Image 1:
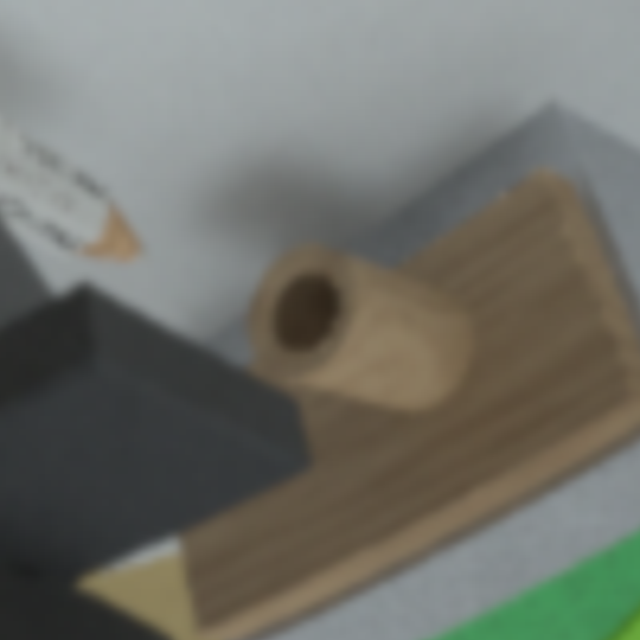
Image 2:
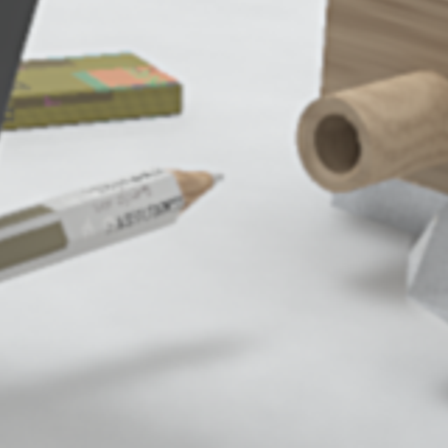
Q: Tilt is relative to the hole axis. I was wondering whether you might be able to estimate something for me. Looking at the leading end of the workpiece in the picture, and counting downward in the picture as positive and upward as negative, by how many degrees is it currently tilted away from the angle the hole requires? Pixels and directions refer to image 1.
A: +8°
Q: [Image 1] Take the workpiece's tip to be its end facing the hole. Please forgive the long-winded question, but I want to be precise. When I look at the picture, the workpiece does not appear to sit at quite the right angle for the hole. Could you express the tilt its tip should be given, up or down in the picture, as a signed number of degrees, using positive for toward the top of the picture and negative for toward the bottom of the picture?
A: +8°
